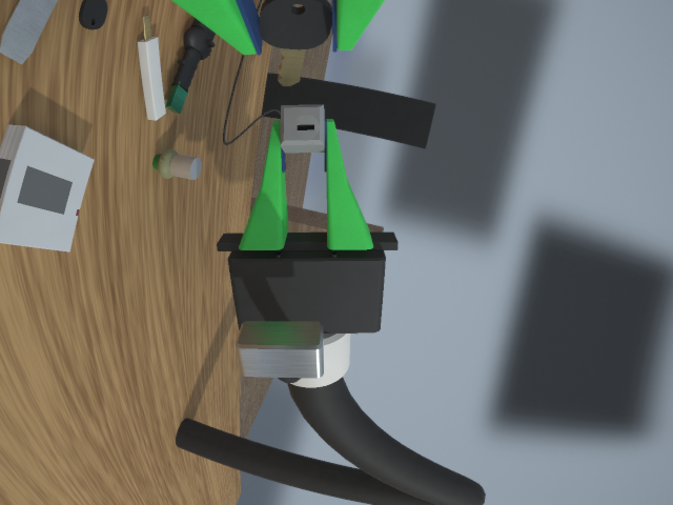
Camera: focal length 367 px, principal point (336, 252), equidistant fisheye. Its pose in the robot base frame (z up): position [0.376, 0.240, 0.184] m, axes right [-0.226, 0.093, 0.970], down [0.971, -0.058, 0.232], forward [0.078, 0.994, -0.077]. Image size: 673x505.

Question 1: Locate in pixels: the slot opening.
(305, 127)

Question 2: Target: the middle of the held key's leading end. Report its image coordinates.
(286, 83)

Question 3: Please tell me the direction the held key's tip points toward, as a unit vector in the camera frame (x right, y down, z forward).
[-0.19, 0.22, 0.95]

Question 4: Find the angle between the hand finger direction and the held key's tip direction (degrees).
17 deg

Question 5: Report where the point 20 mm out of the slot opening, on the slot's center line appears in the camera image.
(303, 117)

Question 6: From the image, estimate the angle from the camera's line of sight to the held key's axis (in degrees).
39 deg

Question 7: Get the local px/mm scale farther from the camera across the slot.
1.8

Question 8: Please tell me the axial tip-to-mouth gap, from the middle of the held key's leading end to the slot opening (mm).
68 mm

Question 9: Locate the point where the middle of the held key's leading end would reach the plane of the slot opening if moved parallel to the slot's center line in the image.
(300, 129)

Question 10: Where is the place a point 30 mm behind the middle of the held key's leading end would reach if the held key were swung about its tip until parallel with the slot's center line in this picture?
(274, 45)

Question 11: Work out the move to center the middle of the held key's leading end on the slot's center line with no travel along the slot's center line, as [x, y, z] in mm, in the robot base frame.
[-1.7, 0.3, 2.2]

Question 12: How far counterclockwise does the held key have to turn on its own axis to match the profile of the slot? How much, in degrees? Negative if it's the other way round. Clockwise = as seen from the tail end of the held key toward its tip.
0

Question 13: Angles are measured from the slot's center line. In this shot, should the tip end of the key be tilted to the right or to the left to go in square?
It should be tilted to the right.

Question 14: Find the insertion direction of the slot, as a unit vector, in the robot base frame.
[0.00, 0.99, -0.11]

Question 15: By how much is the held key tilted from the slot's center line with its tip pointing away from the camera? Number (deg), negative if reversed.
-15

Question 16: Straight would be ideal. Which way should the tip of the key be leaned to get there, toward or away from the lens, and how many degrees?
Away from the lens, 15°

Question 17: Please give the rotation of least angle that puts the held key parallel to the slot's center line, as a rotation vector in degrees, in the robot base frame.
[6, 2, 20]

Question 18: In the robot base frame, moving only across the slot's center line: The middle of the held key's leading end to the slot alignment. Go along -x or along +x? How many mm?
-x, 2 mm

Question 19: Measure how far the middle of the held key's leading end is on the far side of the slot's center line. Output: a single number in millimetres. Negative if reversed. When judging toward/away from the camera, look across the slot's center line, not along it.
0
